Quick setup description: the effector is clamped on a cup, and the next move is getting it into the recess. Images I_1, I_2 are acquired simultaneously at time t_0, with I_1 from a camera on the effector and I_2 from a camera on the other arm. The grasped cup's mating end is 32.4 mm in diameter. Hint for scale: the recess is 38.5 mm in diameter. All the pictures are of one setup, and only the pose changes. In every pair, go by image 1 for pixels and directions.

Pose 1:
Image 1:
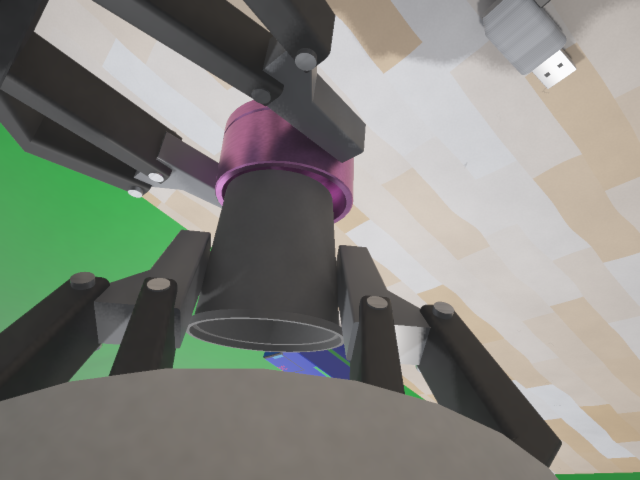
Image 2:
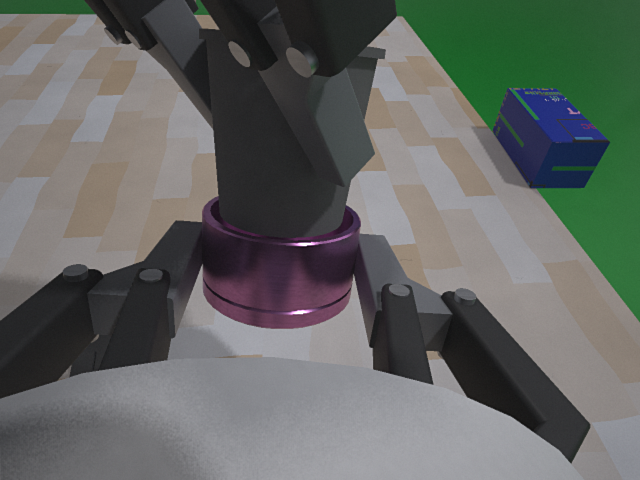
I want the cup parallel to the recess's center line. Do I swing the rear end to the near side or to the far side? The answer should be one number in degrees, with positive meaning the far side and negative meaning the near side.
0
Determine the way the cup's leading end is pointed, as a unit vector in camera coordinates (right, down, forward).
[0.05, -0.91, 0.41]

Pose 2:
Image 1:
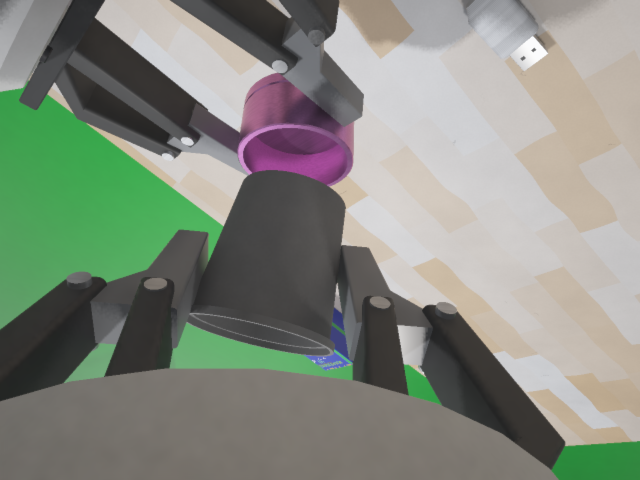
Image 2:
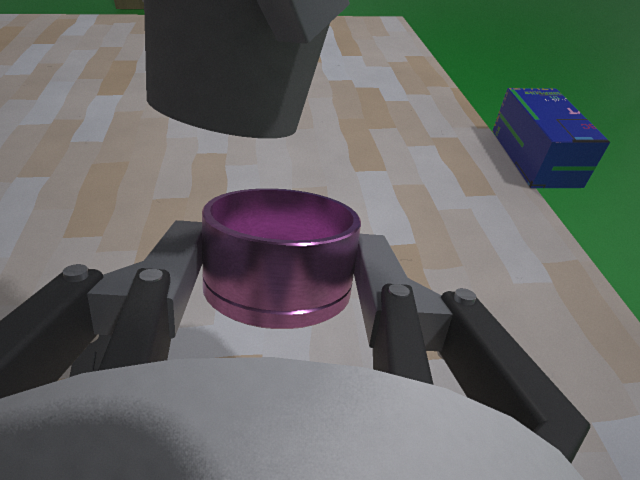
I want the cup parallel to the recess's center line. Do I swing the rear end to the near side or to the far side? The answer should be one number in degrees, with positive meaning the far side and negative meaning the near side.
-3
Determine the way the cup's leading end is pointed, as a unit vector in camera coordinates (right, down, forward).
[0.21, -0.90, 0.37]

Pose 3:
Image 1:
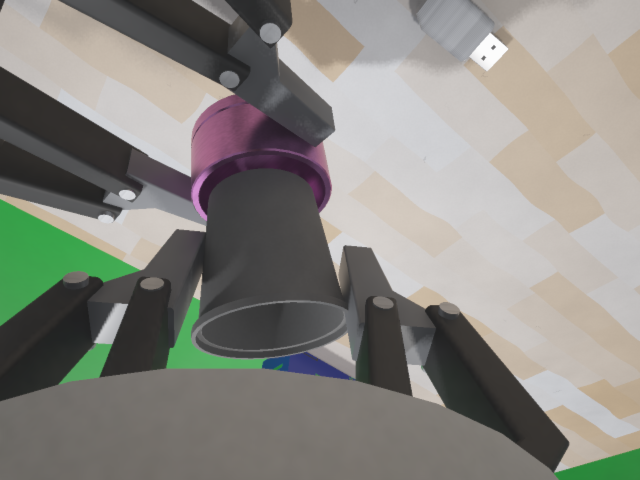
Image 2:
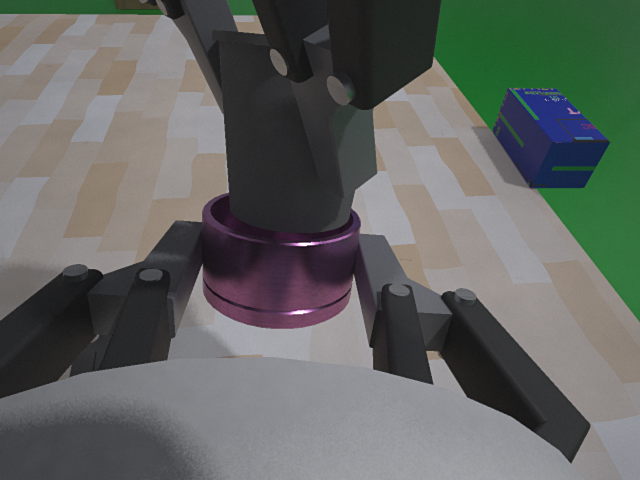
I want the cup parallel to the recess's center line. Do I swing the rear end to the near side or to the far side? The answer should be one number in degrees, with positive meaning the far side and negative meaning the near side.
0
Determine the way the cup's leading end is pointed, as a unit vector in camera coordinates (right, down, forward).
[-0.15, -0.85, 0.51]
